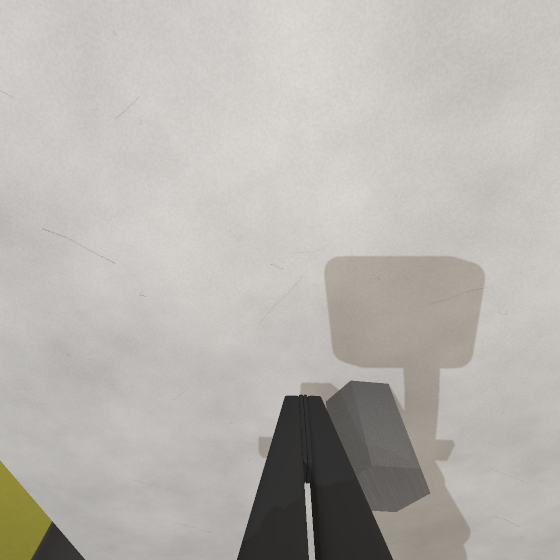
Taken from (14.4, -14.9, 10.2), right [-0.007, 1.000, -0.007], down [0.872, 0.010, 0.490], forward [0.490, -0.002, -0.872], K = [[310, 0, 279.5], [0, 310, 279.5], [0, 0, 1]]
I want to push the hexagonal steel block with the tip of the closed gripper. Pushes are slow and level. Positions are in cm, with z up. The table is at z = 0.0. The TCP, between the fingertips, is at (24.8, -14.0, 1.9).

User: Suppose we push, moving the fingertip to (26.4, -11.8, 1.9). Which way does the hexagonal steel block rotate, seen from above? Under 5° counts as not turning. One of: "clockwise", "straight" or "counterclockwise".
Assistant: straight

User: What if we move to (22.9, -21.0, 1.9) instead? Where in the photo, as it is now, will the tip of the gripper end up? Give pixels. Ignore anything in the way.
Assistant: (113, 368)

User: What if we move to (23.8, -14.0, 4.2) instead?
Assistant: (307, 444)

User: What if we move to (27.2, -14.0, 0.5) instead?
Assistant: (298, 414)

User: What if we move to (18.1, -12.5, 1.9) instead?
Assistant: (365, 251)
